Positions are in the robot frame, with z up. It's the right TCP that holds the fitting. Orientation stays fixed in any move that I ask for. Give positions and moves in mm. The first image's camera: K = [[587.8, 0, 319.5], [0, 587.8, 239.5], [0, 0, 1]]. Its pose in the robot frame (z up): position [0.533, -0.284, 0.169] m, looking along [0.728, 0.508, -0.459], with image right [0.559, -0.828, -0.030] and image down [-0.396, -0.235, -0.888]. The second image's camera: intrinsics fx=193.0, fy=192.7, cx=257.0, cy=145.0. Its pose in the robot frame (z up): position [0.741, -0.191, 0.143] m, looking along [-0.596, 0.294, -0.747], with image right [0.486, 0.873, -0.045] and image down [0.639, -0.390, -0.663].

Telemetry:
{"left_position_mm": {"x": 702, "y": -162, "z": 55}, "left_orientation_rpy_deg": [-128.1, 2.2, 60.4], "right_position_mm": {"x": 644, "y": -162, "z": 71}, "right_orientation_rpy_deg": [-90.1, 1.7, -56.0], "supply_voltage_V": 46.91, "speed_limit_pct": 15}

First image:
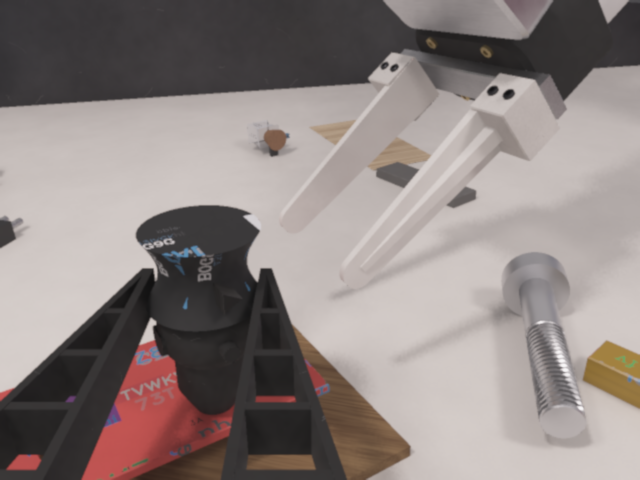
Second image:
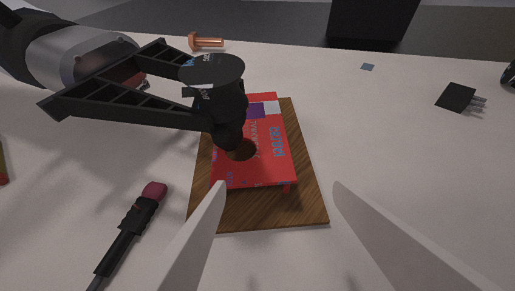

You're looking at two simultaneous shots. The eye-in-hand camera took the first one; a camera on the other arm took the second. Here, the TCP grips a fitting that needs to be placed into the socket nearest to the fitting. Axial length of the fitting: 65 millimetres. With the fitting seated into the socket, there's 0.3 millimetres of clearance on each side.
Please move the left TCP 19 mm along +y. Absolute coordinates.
{"x": 702, "y": -143, "z": 55}
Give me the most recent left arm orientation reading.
[-128.1, 2.2, 60.4]
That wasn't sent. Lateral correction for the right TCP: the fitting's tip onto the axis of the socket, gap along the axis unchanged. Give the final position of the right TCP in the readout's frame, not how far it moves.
{"x": 652, "y": -156, "z": 71}
